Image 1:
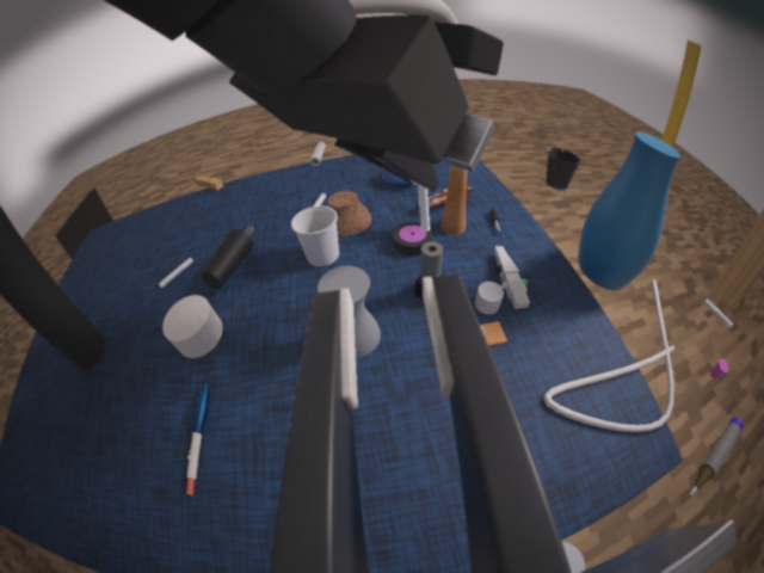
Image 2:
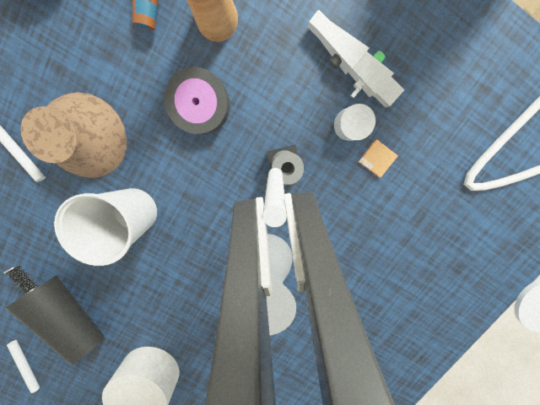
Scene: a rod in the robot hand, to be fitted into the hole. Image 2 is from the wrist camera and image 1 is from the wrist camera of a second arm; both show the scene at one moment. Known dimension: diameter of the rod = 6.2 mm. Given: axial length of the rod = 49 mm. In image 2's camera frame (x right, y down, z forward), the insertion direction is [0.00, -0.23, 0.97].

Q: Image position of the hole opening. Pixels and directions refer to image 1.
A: (432, 248)
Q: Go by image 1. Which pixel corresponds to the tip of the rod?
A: (425, 228)
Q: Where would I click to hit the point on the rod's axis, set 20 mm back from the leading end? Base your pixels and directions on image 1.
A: (423, 207)
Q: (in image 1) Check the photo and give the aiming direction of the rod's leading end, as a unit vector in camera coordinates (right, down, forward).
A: [0.15, 0.61, 0.78]
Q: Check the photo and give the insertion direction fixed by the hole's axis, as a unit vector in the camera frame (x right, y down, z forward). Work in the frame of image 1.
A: [0.06, 0.65, 0.75]
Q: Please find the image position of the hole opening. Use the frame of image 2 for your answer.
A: (287, 168)
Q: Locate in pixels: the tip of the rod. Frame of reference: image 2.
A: (275, 174)
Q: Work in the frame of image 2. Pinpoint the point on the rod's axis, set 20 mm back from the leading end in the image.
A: (275, 186)
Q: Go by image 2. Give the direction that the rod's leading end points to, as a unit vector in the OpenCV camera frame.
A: [0.02, -0.33, 0.94]
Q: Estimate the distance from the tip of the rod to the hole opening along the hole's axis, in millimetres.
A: 16.0
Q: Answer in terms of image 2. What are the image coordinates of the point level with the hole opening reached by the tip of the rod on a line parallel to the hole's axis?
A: (274, 171)
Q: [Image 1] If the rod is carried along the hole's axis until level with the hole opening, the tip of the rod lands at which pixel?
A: (424, 245)
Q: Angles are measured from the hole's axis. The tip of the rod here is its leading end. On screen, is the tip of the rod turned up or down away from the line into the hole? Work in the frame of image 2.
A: up
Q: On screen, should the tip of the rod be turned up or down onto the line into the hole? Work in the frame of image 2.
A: down
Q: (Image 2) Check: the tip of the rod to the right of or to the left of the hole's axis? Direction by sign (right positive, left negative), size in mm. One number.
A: -6.7
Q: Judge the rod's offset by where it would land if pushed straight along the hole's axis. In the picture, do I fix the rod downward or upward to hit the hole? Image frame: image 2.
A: Fix it upward in the picture.
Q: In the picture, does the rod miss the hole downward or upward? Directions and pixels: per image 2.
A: It misses downward in the picture.
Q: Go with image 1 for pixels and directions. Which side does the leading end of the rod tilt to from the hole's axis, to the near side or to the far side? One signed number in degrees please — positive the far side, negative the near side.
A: 3.8
